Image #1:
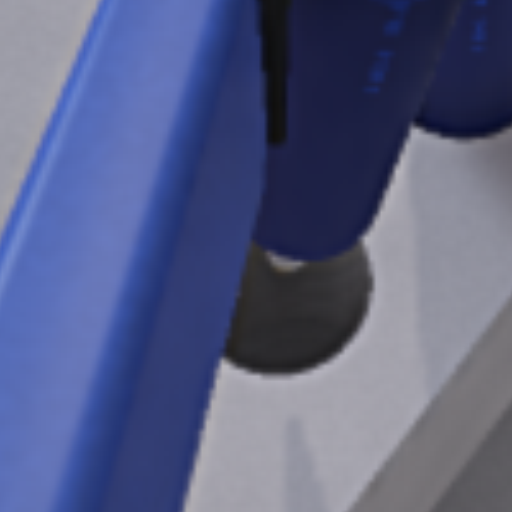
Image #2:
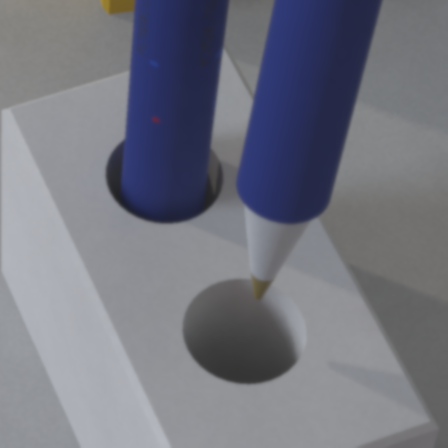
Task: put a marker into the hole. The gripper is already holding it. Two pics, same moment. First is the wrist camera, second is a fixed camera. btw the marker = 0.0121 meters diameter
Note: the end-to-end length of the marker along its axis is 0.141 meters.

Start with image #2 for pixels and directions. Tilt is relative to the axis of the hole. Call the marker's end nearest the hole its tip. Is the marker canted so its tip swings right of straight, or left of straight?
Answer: Left
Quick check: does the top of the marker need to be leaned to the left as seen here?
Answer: Yes.
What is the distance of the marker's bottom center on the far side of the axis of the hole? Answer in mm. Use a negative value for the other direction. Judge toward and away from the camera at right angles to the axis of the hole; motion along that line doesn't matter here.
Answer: +0.4
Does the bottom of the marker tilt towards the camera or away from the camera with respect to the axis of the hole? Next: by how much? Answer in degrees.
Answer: 7° towards
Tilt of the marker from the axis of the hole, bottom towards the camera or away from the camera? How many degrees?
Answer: 7° towards
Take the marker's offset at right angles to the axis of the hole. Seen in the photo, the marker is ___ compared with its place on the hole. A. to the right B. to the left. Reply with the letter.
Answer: A
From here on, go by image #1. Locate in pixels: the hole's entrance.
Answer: (279, 284)
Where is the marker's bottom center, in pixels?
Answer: (282, 266)
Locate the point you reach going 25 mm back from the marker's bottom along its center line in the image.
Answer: (310, 174)
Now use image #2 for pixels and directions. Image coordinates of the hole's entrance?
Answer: (244, 330)
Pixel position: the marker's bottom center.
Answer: (258, 296)
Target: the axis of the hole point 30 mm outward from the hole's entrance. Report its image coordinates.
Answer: (265, 206)
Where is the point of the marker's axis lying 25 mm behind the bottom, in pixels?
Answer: (287, 170)
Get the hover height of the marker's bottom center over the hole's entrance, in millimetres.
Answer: 8.6
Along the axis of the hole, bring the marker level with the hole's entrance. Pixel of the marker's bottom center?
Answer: (252, 329)
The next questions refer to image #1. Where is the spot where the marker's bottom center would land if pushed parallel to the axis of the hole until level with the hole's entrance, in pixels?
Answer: (287, 293)
